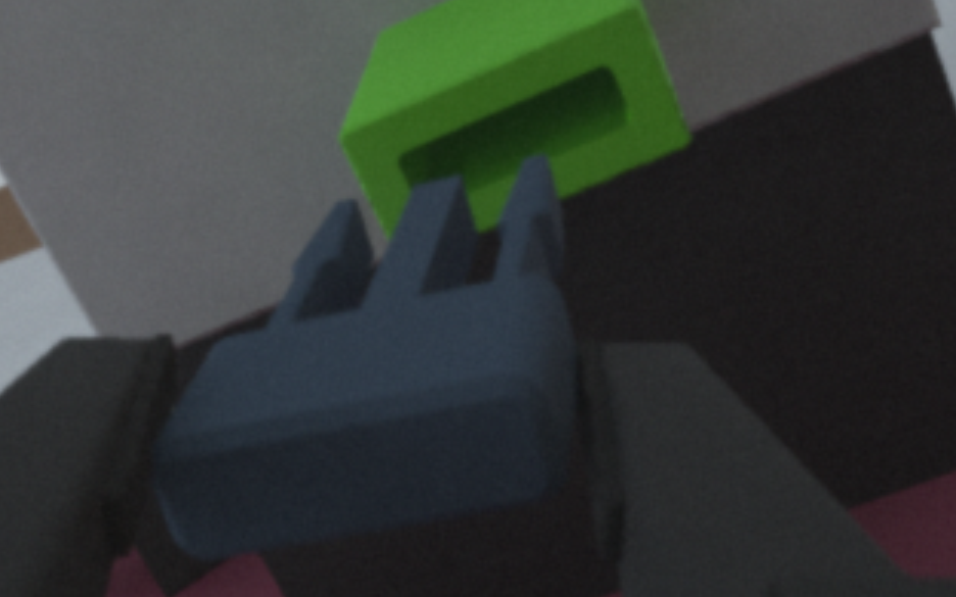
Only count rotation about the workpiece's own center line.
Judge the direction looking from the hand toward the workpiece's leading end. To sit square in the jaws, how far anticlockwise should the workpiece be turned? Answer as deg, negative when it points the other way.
-17
